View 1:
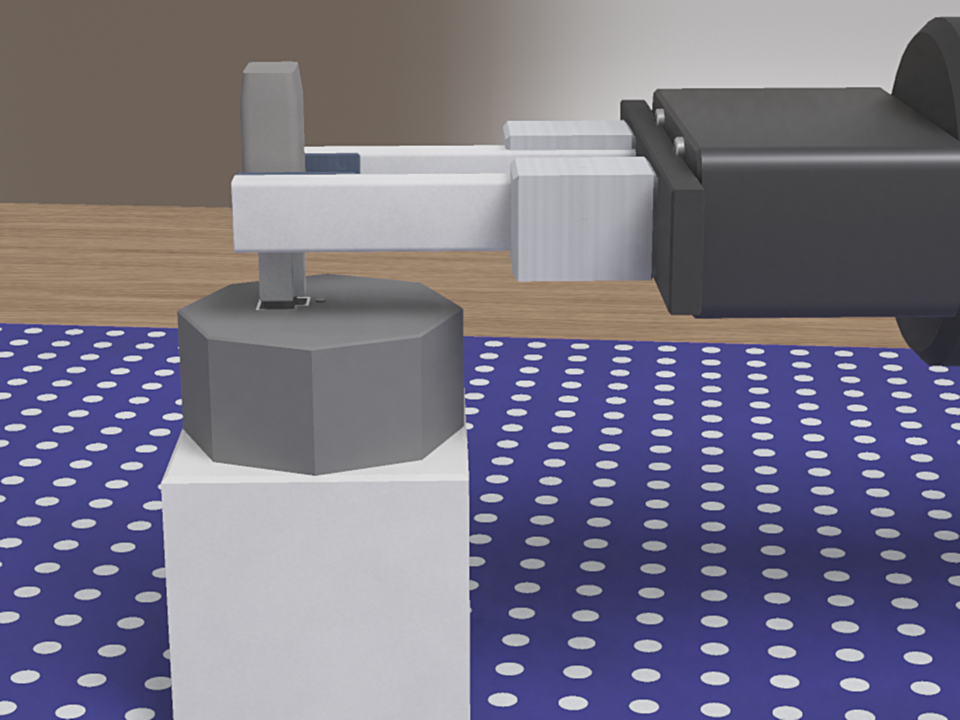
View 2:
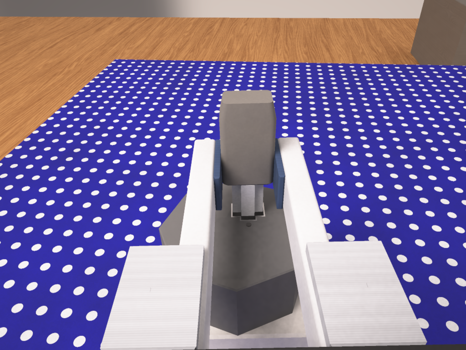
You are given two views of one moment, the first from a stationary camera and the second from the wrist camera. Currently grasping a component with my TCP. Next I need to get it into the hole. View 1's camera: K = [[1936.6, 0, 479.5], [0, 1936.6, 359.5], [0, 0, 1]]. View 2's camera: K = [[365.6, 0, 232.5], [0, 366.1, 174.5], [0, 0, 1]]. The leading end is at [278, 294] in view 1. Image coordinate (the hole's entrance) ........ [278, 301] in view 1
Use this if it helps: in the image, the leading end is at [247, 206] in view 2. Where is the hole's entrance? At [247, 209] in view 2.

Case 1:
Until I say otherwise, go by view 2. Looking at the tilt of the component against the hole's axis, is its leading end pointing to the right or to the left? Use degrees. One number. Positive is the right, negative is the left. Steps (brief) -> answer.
Leading end at [247, 206]
30 mm back along its center line: [247, 141]
If it were straight, that would be at [247, 141]
The difference has a component of 0.1 px to the right
At about 2.89 px/mm, that's 0.1 / 2.89 = 0.0 mm
Its top leans asin(0.0 / 30) = 0° that way
=> 0
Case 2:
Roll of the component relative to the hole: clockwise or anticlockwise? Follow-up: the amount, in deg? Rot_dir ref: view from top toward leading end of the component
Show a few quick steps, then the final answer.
Across its leading end, its midline runs from [232, 207] to [262, 206]
Matched to the hole, that would run from [232, 207] to [262, 206]
So it's rolled about 0°
=> 0°
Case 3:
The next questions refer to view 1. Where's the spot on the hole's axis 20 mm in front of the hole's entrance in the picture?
[275, 206]
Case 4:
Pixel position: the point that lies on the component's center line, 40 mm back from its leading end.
[271, 100]
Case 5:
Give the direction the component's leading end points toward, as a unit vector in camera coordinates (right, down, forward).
[0.00, 0.96, 0.29]
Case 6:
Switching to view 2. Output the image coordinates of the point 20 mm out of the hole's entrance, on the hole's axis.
[247, 168]
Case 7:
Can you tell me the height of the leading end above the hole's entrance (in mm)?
1.6 mm
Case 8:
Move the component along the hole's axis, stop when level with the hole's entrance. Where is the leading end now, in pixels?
[247, 209]
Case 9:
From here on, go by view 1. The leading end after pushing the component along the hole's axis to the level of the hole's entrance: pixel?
[278, 301]
